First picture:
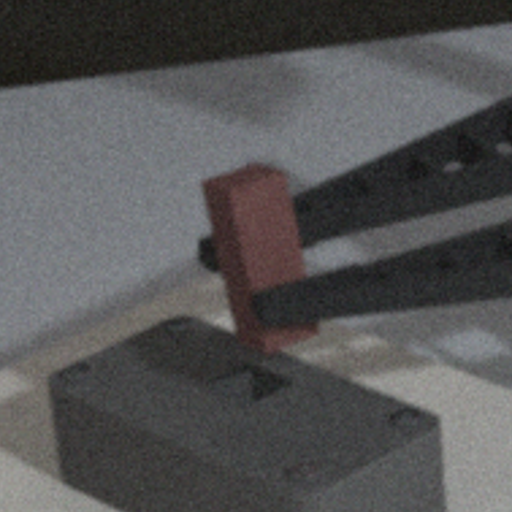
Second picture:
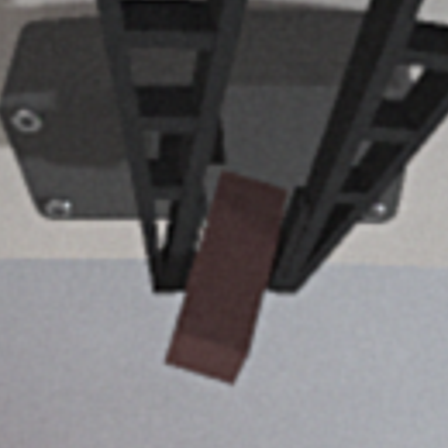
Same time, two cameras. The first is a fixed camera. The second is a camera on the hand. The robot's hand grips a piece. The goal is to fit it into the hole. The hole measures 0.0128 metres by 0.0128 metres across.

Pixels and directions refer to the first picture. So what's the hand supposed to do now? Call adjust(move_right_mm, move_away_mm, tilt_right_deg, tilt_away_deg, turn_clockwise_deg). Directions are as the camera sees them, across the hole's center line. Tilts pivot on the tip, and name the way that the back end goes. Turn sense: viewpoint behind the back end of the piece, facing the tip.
adjust(-6.6, 8.5, 7, -8, -13)
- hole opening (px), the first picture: [246, 384]
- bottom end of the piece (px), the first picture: [278, 338]
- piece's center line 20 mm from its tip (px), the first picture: [255, 233]
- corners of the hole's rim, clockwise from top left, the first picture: [197, 387], [248, 362], [295, 381], [244, 407]
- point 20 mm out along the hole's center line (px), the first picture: [236, 287]
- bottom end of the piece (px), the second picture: [248, 199]
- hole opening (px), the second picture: [188, 141]
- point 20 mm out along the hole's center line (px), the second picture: [181, 230]
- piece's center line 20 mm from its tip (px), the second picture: [221, 298]
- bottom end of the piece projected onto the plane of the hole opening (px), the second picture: [248, 143]
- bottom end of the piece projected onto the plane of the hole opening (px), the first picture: [284, 402]
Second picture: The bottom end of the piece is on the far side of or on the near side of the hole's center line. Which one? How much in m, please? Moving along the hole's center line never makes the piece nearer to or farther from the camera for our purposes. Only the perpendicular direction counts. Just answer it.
0.000 m
